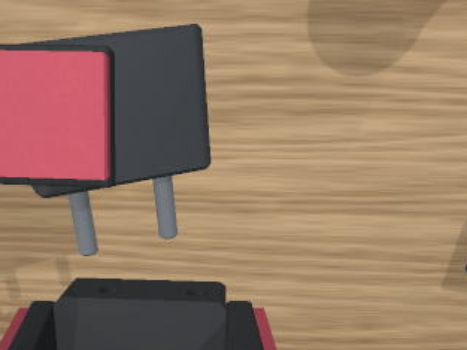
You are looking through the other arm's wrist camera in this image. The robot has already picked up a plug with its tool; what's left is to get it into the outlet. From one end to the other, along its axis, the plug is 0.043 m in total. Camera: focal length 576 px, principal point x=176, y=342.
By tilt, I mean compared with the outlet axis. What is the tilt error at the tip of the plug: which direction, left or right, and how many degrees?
Right, 7°
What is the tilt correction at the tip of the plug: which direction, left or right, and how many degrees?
Left, 7°
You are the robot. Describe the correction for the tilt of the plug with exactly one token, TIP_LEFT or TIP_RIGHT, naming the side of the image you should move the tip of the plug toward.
TIP_LEFT
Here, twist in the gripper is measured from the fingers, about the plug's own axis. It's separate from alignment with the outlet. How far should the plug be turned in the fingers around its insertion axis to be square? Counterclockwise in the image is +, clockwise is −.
-23°
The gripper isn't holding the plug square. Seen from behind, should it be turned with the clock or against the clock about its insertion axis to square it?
It should be turned with the clock.
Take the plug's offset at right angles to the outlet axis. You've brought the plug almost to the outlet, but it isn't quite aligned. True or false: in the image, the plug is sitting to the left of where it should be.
True
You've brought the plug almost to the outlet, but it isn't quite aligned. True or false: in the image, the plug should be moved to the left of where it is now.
False
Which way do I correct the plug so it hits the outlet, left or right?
right
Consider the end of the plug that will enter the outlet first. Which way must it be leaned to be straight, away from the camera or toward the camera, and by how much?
Toward the camera, 6°
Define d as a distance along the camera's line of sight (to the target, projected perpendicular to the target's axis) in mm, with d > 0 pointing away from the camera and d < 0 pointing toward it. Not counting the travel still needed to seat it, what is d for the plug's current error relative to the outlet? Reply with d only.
12
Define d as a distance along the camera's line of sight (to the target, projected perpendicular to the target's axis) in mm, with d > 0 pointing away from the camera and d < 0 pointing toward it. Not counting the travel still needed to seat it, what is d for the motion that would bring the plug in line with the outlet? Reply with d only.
-12
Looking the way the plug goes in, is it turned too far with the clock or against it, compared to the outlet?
Against it
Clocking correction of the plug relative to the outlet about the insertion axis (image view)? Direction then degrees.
CW 24 deg
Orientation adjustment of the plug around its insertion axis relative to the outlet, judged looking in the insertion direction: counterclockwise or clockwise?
clockwise
